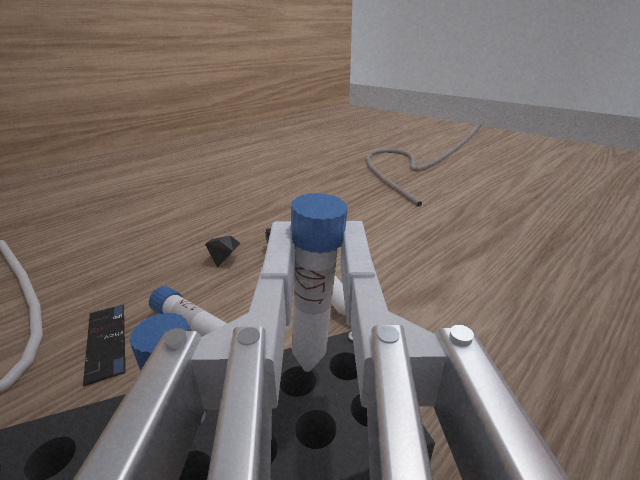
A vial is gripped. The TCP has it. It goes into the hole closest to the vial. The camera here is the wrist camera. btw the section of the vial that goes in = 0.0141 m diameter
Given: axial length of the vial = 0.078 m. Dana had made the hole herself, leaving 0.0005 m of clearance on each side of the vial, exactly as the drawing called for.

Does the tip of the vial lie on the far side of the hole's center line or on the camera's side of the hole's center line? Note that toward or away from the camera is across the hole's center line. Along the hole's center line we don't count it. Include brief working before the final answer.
Lower end at (307, 368), hole at (297, 380)
Gap along the axis ≈ 1.2 mm
Pushed straight in, it lands at (307, 370)
Its miss has a component of 10.0 px away from the camera
Scale that way ≈ 1.95 px/mm
Offset = 10.0 / 1.95 = 5.1 mm
Answer: Far side
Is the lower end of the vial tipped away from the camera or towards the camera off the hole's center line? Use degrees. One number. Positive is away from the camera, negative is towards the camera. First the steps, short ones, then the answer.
If it were straight, the vial would be seen about 40° from end-on
It's seen about 38° from end-on
Its top leans 40 - 38 = 2° towards the camera, so its lower end points away from the camera
Answer: 2
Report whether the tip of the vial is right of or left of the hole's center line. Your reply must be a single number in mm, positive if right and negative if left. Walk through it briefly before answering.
Lower end at (307, 368), hole at (297, 380)
Gap along the axis ≈ 1.2 mm
Pushed straight in, it lands at (307, 370)
Its miss has a component of 10.3 px right
Scale that way ≈ 2.38 px/mm
Offset = 10.3 / 2.38 = 4.3 mm
Answer: 4.3
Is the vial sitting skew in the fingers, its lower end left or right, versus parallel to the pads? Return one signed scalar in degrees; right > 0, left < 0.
-4
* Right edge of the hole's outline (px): (315, 379)
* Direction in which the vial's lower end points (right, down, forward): [-0.07, 0.84, 0.54]
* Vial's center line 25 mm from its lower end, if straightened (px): (305, 324)
